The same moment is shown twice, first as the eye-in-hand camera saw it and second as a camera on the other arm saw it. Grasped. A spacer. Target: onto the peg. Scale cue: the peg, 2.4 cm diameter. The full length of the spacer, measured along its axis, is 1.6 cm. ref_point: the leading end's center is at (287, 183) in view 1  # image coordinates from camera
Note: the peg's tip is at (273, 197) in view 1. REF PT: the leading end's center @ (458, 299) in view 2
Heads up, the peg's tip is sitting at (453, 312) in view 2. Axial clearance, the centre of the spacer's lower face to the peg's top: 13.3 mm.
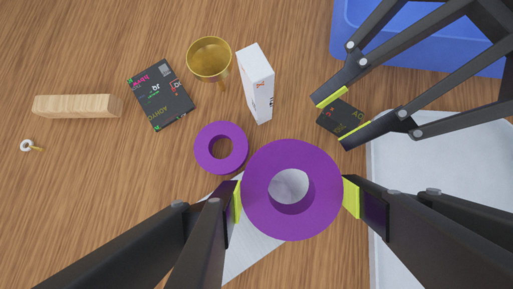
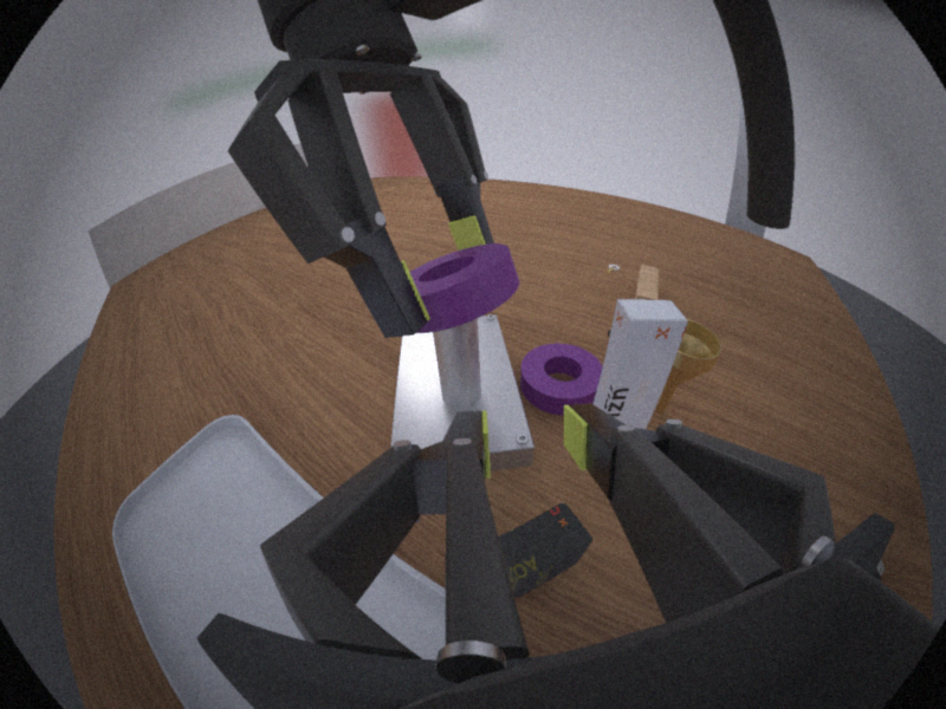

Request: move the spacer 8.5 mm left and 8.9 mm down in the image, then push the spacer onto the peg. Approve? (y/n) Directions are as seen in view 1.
No. Swing the spacer's rear end 18° up in the image, pivoting on its leading end. Then make that move, and guide it straight on.

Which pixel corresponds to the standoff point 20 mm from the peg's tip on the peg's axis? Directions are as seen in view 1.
(274, 199)

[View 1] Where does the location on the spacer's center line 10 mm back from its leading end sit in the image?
(290, 188)

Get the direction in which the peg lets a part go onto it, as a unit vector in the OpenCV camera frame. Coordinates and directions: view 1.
[0.05, 0.21, 0.98]

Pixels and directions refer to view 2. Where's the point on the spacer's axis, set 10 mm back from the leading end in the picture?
(450, 279)

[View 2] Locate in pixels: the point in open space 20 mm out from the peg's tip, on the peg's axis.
(450, 275)

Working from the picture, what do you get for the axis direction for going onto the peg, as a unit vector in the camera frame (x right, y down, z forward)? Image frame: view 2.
[0.05, 0.79, 0.61]

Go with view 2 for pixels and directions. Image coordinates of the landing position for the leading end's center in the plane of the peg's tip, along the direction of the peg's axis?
(460, 324)

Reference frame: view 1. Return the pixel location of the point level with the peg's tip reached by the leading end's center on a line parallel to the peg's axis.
(285, 184)

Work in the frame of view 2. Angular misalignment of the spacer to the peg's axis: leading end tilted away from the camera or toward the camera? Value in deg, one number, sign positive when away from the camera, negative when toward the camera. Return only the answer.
-8

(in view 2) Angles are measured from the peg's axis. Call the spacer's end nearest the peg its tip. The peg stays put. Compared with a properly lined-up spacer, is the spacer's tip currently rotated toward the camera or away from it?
The tip is rotated 8° toward the camera.
